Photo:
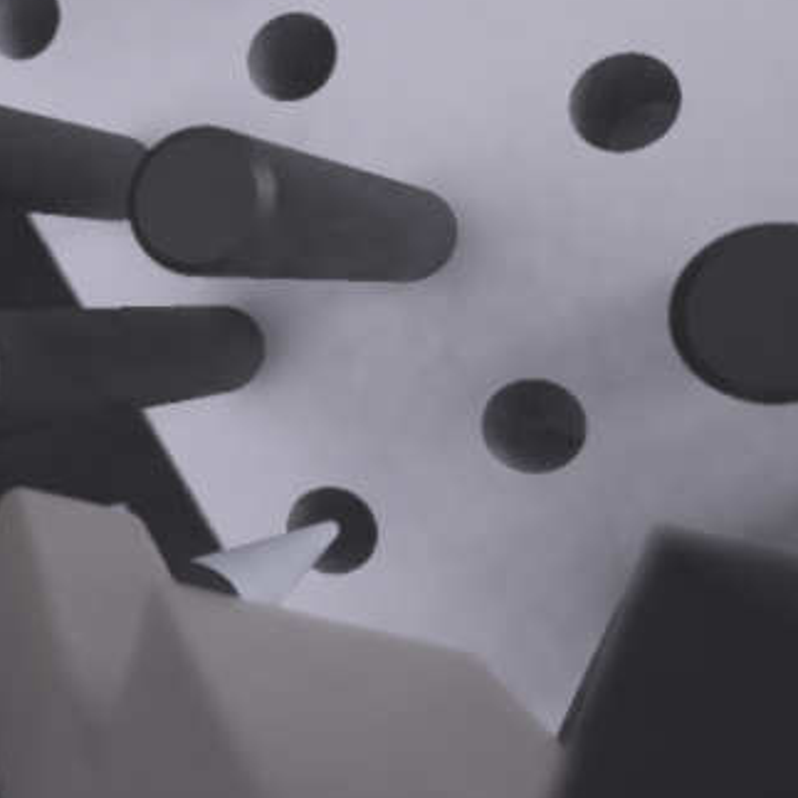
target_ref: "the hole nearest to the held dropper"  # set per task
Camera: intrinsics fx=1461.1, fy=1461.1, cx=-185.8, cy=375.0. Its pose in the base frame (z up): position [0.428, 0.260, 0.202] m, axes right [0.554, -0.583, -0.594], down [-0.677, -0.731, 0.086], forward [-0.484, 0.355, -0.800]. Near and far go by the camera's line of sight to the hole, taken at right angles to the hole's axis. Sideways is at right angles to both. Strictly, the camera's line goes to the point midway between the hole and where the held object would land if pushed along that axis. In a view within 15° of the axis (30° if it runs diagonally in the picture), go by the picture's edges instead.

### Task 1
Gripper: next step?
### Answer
It's lined up and straight, so guide it straight in.
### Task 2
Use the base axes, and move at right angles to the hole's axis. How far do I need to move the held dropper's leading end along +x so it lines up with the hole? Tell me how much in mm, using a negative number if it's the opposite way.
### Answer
0
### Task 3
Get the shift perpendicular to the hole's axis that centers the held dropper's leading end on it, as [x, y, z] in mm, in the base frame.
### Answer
[0.0, -0.2, 0.0]
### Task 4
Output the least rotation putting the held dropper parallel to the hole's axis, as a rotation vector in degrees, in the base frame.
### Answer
[-1, 1, 0]
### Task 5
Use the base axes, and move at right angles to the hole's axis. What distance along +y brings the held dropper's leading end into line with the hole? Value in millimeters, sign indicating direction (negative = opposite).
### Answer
0
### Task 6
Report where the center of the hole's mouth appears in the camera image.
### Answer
(331, 530)
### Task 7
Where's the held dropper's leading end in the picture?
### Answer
(330, 529)
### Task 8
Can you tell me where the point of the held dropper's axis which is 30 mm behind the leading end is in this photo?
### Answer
(258, 575)
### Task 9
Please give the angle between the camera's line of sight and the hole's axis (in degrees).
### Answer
16°
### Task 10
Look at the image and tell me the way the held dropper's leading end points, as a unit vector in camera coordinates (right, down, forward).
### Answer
[0.55, -0.08, 0.83]
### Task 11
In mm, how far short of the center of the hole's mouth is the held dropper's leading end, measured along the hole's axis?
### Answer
0 mm
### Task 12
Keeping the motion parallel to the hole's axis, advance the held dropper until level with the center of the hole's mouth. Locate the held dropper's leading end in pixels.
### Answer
(330, 529)
